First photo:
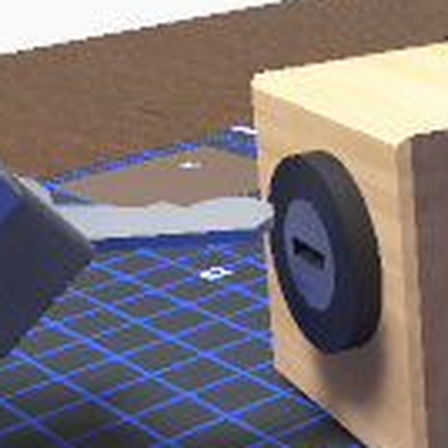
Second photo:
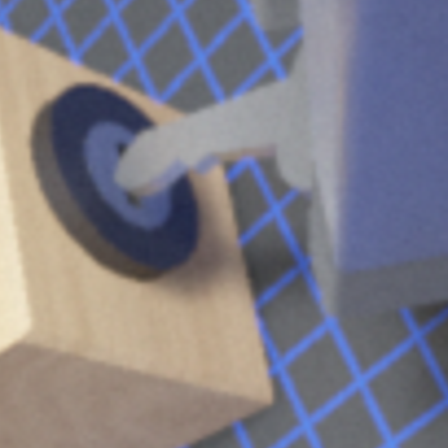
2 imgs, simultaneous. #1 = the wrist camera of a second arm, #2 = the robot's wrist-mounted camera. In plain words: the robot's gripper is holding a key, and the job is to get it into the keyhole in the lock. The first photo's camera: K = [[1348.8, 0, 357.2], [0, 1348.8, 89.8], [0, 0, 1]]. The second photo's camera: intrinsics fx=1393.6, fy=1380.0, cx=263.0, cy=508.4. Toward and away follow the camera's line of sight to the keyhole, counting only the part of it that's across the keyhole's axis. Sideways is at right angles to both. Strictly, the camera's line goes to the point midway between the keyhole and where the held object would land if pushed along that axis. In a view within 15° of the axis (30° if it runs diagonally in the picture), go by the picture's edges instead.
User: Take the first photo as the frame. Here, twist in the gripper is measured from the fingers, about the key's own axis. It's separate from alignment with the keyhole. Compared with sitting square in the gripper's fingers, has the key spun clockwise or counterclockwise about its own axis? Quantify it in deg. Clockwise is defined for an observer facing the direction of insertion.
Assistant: clockwise, 15°

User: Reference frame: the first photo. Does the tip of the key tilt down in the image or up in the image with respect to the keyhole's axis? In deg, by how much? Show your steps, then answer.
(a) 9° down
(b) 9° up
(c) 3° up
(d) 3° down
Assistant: Tip at (272, 215)
20 mm back along its center line: (117, 225)
If it were straight, that would be at (126, 247)
The difference has a component of 24.1 px up in the image
At about 7.95 px/mm, that's 24.1 / 7.95 = 3.0 mm
Its rear end leans asin(3.0 / 20) = 9° that way, so its tip points down in the image
Answer: a

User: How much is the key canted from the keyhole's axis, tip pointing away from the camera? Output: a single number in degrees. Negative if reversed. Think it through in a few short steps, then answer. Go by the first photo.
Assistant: If it were straight, the key would be seen about 68° from end-on
It's seen about 82° from end-on
Its rear end leans 82 - 68 = 14° farther from the camera, so its tip points closer to the camera
Answer: -14

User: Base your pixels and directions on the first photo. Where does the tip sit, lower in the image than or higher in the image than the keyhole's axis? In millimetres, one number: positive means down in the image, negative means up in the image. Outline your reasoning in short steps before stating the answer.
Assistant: Tip at (272, 215), keyhole at (309, 254)
Gap along the axis ≈ 3.3 mm
Pushed straight in, it lands at (295, 210)
Its miss has a component of 45.8 px up in the image
Scale that way ≈ 7.65 px/mm
Offset = 45.8 / 7.65 = 6.0 mm
Answer: -6.0

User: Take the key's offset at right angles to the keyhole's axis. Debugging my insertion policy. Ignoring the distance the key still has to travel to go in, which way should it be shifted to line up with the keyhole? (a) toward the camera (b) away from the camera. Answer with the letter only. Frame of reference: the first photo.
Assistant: a

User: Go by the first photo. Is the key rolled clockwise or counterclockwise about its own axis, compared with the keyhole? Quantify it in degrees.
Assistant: clockwise, 15°

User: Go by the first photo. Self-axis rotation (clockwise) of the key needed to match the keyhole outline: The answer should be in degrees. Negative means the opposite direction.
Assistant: -15
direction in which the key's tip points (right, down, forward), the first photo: [0.98, -0.04, 0.21]
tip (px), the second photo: (122, 174)
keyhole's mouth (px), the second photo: (129, 175)
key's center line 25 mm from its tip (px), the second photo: (273, 120)
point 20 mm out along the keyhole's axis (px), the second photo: (245, 97)
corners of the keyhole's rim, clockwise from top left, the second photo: (115, 140), (130, 146), (142, 210), (127, 204)
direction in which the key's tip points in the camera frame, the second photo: [-0.73, 0.08, 0.67]
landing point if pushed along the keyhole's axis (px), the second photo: (104, 186)

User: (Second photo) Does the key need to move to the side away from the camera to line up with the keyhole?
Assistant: Yes

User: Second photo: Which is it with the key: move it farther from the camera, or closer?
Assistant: Move it farther from the camera, 6.1 mm.
